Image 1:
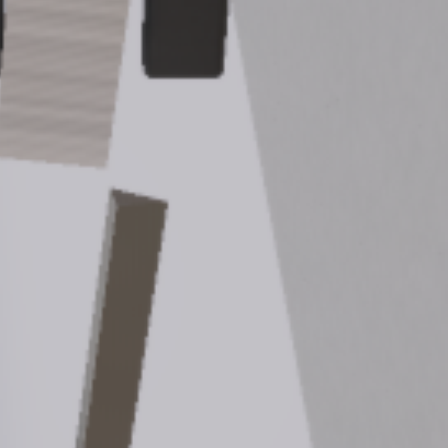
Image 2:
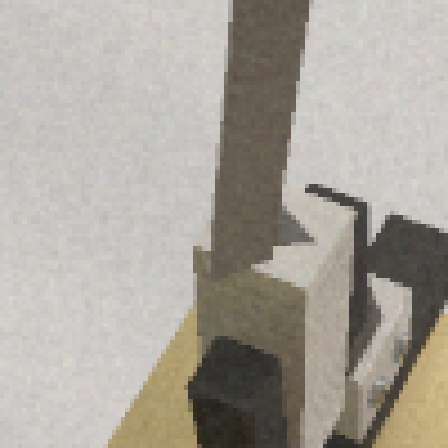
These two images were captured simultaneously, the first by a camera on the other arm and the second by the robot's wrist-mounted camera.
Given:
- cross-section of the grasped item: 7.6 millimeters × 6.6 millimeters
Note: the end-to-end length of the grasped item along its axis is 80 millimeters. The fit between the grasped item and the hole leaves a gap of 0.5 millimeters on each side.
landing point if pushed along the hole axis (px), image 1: (138, 150)
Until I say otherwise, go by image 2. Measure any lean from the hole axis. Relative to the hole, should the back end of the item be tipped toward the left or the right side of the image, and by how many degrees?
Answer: Toward the left side, 5 degrees
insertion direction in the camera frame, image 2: [0.05, 0.62, 0.78]
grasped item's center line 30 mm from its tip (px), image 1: (100, 420)
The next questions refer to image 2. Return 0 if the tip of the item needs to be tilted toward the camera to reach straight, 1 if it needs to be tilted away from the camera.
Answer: 0
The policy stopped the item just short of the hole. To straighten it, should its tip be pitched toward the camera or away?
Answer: Its tip should be pitched toward the camera.
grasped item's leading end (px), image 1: (131, 198)
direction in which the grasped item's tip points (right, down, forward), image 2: [-0.04, 0.59, 0.81]
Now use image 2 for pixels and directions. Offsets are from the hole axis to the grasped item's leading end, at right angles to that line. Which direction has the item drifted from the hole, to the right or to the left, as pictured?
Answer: It has drifted to the left.
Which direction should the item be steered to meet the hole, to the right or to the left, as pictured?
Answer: It should be steered to the right.
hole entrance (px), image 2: (274, 227)
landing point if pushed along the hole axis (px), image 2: (231, 292)
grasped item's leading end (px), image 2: (230, 256)
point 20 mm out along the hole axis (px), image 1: (34, 292)
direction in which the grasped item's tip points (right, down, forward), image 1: [0.09, -0.93, -0.37]
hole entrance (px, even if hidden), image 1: (51, 141)
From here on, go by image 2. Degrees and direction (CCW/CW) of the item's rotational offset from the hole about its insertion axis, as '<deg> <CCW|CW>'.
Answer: 26 CCW
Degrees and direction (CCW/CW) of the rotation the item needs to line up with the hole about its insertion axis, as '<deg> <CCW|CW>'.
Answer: 26 CW
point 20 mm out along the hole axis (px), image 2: (273, 99)
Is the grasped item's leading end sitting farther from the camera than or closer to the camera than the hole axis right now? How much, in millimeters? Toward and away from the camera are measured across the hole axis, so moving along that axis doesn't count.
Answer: closer, 9 mm
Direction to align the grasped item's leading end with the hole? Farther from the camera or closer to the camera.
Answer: farther
